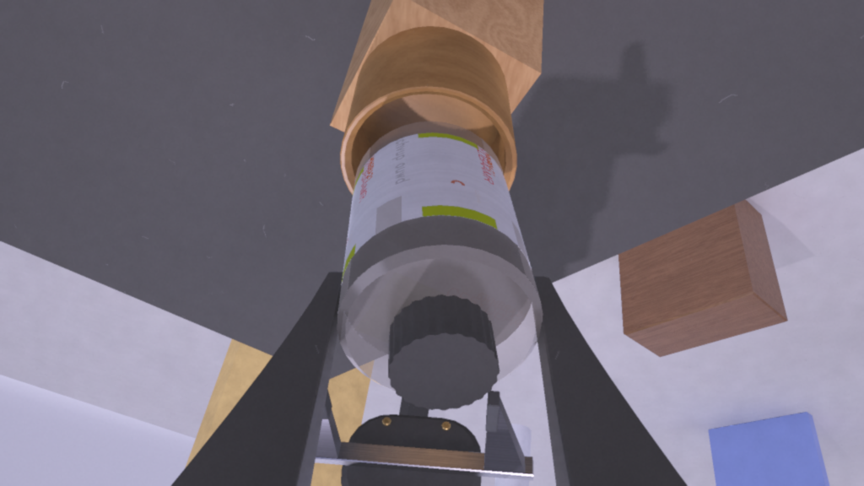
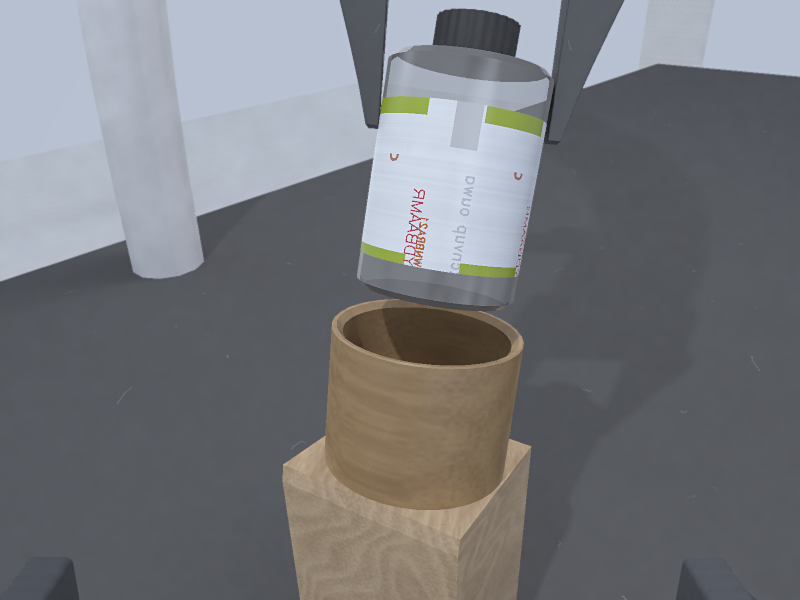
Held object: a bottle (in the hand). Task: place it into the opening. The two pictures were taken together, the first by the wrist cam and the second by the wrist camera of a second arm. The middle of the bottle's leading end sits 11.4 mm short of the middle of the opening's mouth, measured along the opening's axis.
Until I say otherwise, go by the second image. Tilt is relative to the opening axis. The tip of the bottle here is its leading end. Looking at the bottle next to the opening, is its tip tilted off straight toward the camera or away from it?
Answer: Its tip is tilted off toward the camera.
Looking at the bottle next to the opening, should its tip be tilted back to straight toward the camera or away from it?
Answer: Its tip should be tilted back away from the camera.
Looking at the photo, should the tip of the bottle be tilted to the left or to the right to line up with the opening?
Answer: To the right.
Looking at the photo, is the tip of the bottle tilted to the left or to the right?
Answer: To the left.
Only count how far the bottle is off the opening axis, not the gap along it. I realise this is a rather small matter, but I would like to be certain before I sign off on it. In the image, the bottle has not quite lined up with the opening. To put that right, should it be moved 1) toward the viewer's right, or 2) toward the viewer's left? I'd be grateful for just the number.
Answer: 2
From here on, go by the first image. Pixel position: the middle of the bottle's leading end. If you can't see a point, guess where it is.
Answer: [429, 187]
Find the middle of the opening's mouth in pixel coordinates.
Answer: [428, 167]
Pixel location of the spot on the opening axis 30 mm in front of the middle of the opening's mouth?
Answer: [425, 226]
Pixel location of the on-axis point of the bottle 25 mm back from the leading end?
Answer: [432, 231]
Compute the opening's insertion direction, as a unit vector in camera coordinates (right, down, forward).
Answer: [0.02, -0.68, 0.73]
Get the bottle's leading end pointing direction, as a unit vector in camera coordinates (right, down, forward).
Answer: [-0.04, -0.58, 0.82]
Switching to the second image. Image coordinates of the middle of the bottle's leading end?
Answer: [433, 293]
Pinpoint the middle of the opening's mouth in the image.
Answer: [427, 328]
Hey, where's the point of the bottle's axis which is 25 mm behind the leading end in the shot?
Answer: [447, 211]
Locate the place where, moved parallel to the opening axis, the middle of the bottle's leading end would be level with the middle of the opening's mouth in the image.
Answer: [429, 328]
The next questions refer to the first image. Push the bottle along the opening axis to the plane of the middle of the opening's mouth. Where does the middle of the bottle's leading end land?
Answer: [430, 167]
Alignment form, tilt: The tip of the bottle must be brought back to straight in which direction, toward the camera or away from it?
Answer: The tip must be brought back 8° toward the camera.
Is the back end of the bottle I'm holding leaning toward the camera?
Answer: Yes.
